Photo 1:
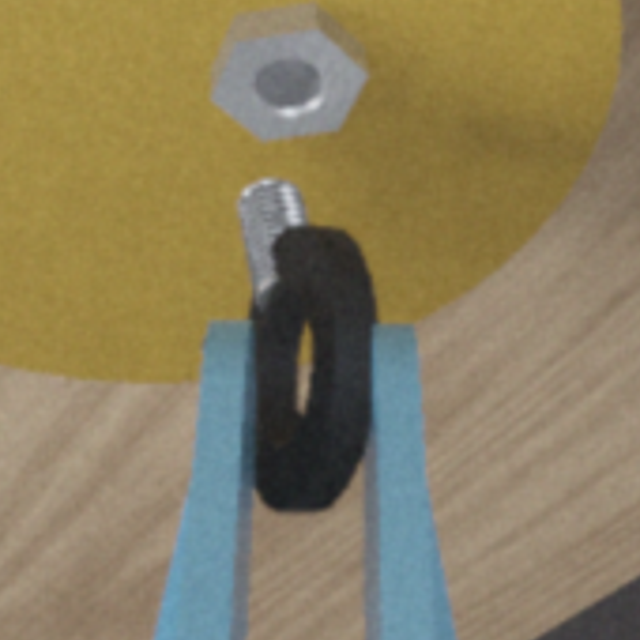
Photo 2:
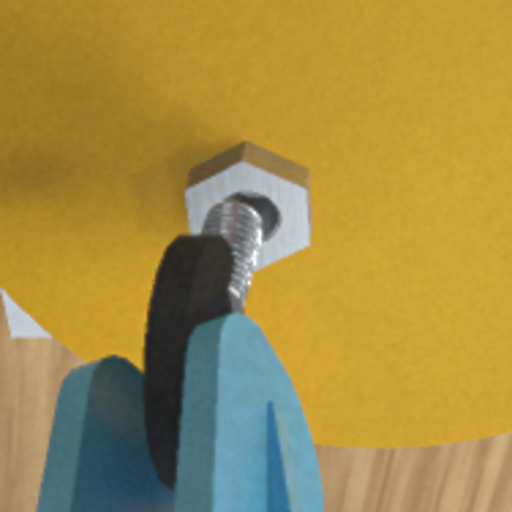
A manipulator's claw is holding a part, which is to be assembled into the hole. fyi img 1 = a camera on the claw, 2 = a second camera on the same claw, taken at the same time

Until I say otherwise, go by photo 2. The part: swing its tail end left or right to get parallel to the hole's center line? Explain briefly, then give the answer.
Tip at (234, 222)
30 mm back along its center line: (172, 452)
If it were straight, that would be at (200, 434)
The difference has a component of 25.5 px left
At about 11.8 px/mm, that's 25.5 / 11.8 = 2.2 mm
Its tail end leans asin(2.2 / 30) = 4° that way, so its tip points right
Final answer: right
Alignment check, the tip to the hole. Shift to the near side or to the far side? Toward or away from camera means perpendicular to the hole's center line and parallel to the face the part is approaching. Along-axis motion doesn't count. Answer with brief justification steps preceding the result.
Photo 2: tip at (234, 222), hole at (248, 218)
Photo 1: tip at (270, 200), hole at (288, 87)
Let g be the gap along the axis, d the offset away from photo 2's camera, and s the offset to the right in photo 2
s ≈ -1.3 mm
In photo 2 it looks 0.6 mm out along the axis: 0.6 g + 0.8 d = 0.6
In photo 1 it looks 10.1 mm out along the axis: 0.68 g - 0.61 d - 0.41 s = 10.1
Solving: g = 8.8 mm, d = -5.9 mm
Final answer: far side
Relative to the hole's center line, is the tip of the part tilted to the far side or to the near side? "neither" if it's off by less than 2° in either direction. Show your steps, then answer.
Tip at (234, 222)
30 mm back along its center line: (172, 452)
If it were straight, that would be at (200, 434)
The difference has a component of 23.9 px to the far side
At about 8.34 px/mm, that's 23.9 / 8.34 = 2.9 mm
Its tail end leans asin(2.9 / 30) = 6° that way, so its tip points to the near side
Final answer: near side
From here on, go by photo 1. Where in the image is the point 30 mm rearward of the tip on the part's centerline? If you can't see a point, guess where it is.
(326, 479)
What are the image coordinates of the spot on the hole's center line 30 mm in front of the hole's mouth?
(304, 354)
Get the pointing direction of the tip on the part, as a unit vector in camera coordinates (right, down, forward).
[-0.16, -0.67, 0.72]
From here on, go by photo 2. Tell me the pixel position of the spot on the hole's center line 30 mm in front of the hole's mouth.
(218, 414)
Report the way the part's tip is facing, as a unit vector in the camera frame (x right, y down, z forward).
[0.15, -0.66, 0.74]
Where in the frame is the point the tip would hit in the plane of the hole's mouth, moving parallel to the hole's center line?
(242, 171)
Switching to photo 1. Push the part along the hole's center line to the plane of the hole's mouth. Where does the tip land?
(267, 132)
